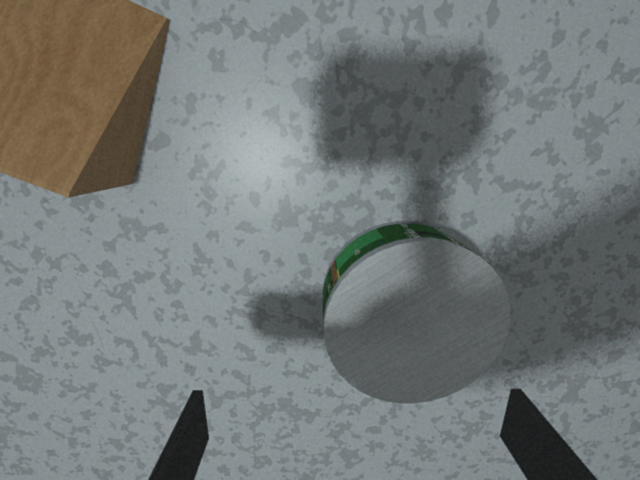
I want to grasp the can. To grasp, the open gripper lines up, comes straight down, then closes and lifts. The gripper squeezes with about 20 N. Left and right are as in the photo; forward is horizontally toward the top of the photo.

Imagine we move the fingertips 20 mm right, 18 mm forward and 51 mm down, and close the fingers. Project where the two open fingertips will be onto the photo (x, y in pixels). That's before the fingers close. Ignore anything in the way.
[281, 292] and [489, 292]

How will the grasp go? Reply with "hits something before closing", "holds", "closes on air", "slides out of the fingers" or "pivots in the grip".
hits something before closing

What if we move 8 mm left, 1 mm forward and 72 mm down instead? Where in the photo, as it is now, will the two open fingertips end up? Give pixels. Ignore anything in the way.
[235, 303] and [413, 303]

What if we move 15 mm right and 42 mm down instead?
[269, 337] and [483, 337]
